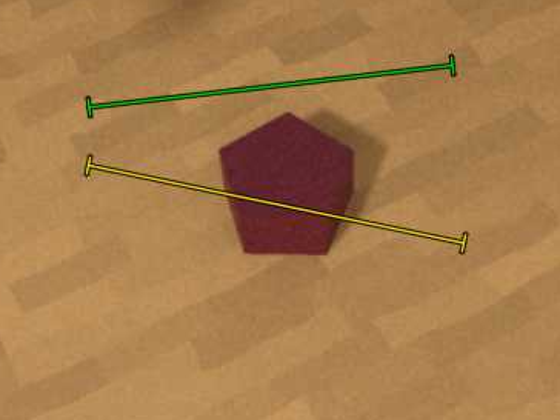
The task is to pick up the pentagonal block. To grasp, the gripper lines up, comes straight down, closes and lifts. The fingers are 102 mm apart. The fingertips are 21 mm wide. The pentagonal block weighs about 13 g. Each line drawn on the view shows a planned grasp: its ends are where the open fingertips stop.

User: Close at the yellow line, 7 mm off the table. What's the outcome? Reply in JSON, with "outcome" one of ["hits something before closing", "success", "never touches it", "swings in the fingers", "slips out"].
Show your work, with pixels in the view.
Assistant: Open fingertips: (88, 165) and (463, 243)
Way in: clear.
The fingers overlap it by 11 mm from their tips.
Width at the pads: 33 mm
Once gripped, the pads press on it head-on.
Weight: about 13 g
Center of mass: (286, 187), 4 mm horizontally from the middle of where it's gripped
The pads can hold that.
Answer: {"outcome": "success"}
